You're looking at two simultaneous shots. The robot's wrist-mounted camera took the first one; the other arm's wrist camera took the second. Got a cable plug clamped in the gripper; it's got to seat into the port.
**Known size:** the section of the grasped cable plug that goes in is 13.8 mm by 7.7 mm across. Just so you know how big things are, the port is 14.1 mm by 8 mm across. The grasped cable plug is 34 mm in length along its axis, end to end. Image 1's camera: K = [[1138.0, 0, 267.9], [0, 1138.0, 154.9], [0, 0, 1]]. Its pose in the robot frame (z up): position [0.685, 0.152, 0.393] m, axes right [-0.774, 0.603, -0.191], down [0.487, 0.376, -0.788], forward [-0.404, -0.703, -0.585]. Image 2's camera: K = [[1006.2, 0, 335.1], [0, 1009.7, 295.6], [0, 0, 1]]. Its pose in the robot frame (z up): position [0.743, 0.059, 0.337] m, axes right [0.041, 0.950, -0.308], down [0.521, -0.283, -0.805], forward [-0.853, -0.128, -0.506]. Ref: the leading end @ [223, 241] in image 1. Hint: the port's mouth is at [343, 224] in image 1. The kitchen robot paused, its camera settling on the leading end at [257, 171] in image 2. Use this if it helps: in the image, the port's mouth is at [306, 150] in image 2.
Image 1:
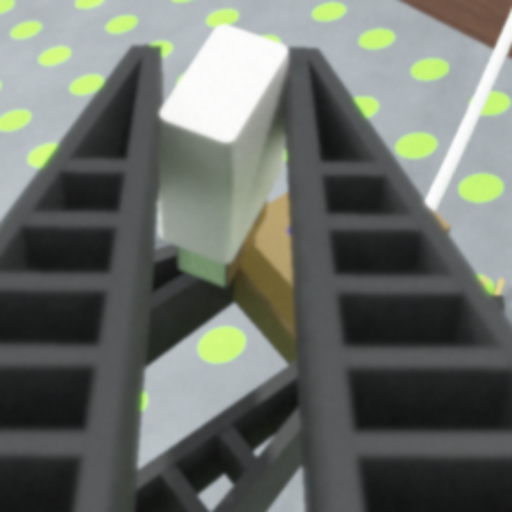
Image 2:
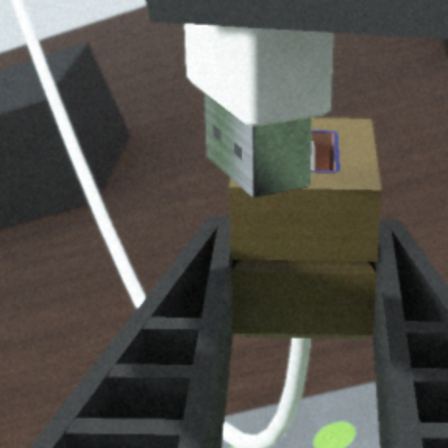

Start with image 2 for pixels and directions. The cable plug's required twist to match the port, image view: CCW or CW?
CW
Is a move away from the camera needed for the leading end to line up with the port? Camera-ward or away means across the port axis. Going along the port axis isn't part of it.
Yes
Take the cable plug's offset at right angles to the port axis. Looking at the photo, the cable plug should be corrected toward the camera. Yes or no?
No
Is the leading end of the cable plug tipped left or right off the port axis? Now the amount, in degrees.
0 degrees
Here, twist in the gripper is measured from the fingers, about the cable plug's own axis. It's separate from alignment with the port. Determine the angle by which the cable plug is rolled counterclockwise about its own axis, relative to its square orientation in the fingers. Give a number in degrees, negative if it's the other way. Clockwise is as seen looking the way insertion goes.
-25
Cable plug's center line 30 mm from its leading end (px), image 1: [224, 102]
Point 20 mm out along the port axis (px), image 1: [356, 139]
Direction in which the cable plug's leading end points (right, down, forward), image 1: [-0.04, 0.62, 0.78]
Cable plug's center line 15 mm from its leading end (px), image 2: [256, 50]
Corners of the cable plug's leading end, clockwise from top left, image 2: [205, 157], [261, 147], [311, 187], [252, 199]
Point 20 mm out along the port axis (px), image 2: [308, 5]
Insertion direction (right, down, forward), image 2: [-0.03, 0.86, 0.51]
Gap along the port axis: 4.4 mm
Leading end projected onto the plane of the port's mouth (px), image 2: [257, 205]
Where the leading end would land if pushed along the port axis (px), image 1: [222, 258]
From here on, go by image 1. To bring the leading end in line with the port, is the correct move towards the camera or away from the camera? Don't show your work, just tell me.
Away
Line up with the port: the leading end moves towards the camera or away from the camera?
Away
